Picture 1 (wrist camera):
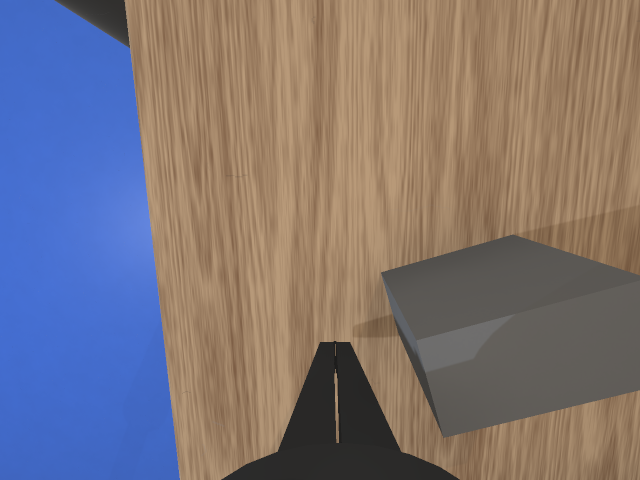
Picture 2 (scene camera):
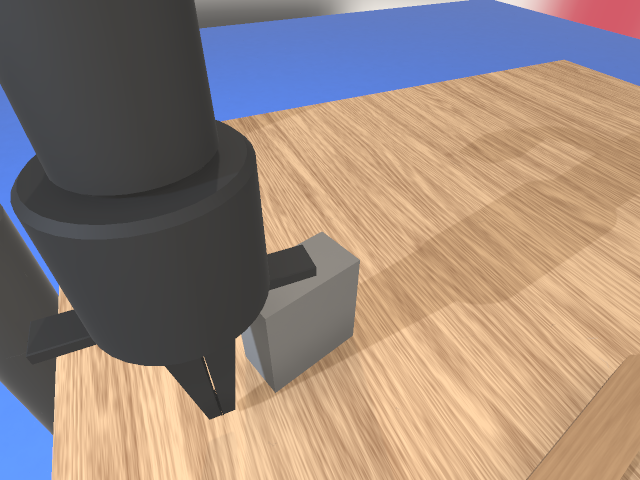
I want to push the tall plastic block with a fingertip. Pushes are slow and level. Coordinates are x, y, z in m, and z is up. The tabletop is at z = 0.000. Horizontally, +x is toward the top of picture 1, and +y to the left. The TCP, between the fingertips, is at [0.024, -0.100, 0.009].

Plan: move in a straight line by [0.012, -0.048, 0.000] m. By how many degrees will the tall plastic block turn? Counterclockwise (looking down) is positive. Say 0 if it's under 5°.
10
